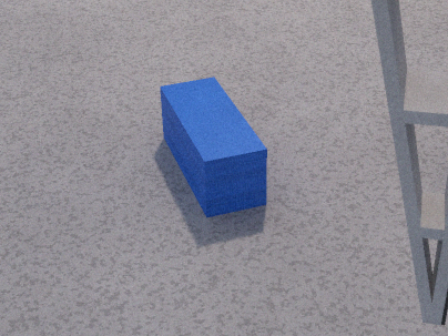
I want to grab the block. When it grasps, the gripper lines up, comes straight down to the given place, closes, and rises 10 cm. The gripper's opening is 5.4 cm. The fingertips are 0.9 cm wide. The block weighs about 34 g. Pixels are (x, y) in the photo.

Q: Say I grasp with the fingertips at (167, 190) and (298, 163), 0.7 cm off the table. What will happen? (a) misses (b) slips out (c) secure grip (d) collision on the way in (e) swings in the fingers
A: c
